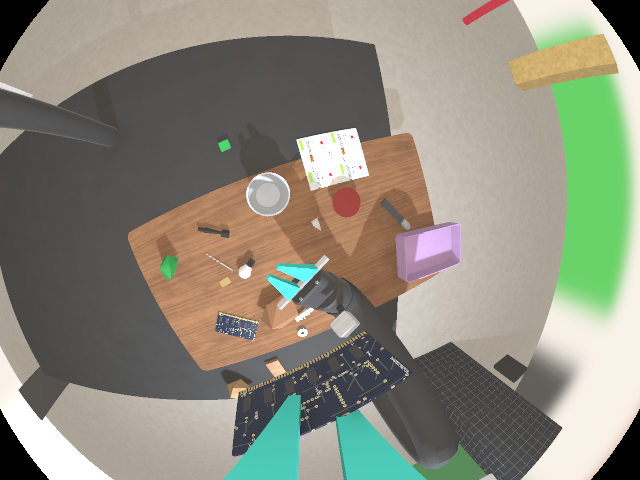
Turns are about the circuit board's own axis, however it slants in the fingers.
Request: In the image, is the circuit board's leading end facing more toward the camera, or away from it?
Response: Away
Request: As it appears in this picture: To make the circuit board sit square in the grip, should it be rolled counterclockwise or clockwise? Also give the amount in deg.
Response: Clockwise, 24 deg
